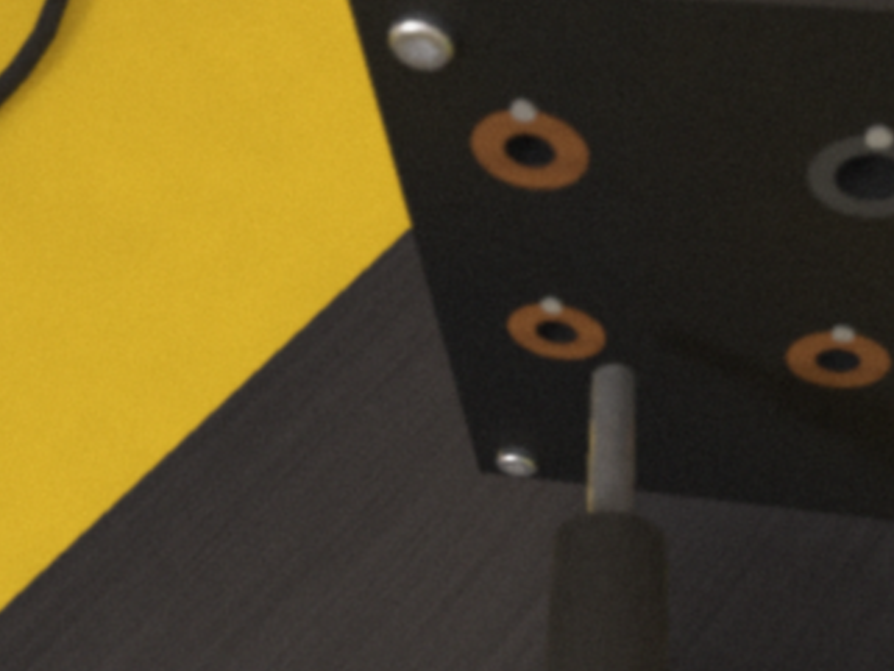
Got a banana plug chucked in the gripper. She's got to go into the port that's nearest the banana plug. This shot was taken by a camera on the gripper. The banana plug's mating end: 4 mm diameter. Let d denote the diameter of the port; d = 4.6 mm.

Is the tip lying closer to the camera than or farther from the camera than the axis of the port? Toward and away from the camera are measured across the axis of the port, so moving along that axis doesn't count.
closer

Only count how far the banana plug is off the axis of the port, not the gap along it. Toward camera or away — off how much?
6 mm toward the camera.

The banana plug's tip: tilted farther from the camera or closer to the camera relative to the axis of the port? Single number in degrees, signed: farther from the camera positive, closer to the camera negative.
8

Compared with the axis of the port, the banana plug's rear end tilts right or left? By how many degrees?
right, 6°

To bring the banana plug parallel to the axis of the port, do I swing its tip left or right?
right

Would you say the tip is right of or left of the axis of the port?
right

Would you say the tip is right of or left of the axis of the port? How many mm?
right, 6 mm

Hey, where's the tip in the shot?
(614, 373)

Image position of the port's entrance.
(556, 332)

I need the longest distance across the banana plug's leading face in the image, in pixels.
29 px

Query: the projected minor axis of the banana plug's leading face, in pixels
18 px

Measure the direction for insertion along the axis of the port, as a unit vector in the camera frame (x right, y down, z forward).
[0.16, -0.79, 0.59]

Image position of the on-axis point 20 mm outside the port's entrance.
(519, 514)

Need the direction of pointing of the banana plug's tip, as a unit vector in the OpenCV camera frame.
[0.04, -0.72, 0.70]

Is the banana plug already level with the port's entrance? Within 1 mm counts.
no

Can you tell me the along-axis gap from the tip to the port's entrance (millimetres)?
7 mm

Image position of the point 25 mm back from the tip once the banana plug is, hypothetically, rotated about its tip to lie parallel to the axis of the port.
(571, 632)

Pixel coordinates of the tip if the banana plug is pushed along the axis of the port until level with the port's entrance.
(624, 311)
